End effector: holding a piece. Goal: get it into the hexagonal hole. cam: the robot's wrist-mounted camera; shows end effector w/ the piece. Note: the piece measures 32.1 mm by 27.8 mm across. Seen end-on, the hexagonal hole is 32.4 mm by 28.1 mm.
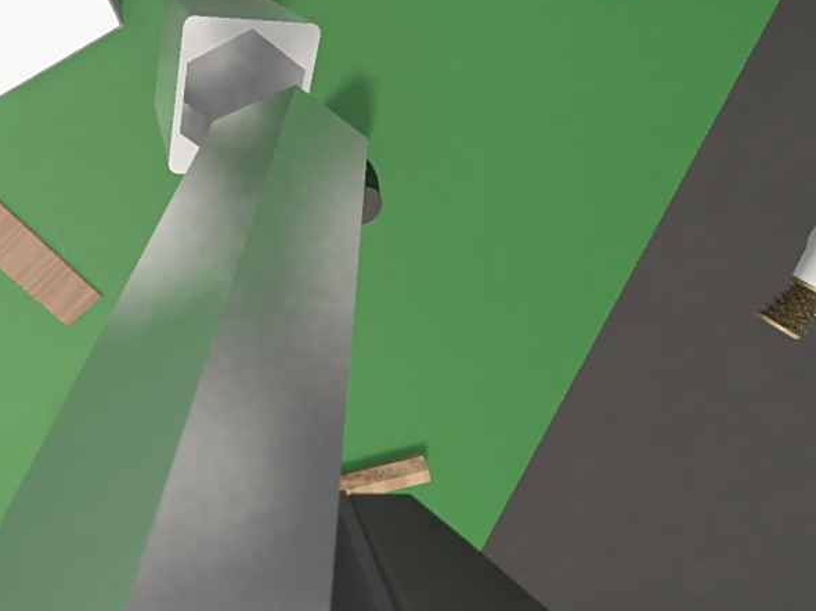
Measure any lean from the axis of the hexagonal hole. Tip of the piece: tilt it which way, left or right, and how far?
17.0° to the left
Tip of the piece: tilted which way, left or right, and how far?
17.0° to the right
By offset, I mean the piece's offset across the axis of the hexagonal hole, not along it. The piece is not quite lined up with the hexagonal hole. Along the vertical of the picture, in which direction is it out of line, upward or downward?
Downward
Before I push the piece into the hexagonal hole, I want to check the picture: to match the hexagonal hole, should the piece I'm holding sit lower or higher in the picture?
higher
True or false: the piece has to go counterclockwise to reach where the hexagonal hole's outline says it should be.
False.
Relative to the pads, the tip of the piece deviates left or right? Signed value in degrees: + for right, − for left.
16.9
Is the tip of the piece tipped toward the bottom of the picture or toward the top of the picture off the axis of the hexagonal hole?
Up
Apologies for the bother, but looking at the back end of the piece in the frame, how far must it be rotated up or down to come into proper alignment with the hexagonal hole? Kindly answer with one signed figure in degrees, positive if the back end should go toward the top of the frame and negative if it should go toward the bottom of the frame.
+6.7°
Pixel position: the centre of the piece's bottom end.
(281, 171)
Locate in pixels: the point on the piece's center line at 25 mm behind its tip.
(263, 233)
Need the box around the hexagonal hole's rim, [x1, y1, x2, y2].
[180, 32, 303, 165]
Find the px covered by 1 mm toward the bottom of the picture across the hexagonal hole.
4.4
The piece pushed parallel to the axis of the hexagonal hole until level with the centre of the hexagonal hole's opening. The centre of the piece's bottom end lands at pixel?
(243, 113)
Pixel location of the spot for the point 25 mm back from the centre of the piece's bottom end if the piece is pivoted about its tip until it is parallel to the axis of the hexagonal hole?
(313, 219)
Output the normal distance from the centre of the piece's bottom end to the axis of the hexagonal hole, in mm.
3 mm
